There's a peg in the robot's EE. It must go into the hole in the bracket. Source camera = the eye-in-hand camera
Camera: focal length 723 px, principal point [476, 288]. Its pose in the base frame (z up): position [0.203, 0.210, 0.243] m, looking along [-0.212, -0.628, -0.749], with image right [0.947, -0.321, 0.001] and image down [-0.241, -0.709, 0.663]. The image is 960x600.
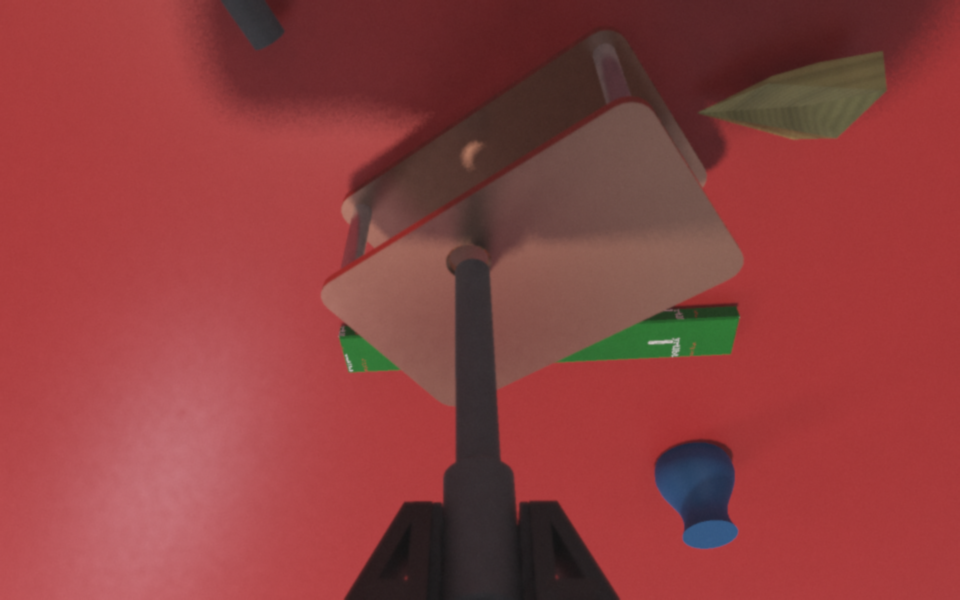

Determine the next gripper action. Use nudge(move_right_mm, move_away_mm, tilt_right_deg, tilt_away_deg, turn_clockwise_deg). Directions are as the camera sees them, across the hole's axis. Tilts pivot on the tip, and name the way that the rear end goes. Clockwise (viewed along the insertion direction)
nudge(-0.8, -1.7, -1, 0, 0)
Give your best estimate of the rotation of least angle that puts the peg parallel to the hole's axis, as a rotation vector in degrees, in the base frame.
[-1, -1, 0]
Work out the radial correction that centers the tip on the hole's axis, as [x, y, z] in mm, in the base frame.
[-0.2, 1.9, 0.0]
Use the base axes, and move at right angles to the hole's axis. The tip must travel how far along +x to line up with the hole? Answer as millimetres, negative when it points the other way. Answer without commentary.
0
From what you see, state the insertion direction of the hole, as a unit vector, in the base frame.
[0.00, 0.00, -1.00]
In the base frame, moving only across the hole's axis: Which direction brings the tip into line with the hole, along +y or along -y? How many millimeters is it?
+y, 2 mm
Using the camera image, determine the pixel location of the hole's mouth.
[468, 262]
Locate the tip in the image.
[472, 272]
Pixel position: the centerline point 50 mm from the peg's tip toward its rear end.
[478, 467]
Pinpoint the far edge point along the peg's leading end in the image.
[472, 285]
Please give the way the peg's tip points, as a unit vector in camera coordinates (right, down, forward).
[-0.02, -0.67, 0.75]
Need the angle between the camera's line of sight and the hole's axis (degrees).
39°
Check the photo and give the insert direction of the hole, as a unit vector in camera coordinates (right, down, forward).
[0.00, -0.66, 0.75]
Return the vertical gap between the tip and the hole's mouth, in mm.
1 mm
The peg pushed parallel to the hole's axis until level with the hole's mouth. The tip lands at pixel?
[472, 268]
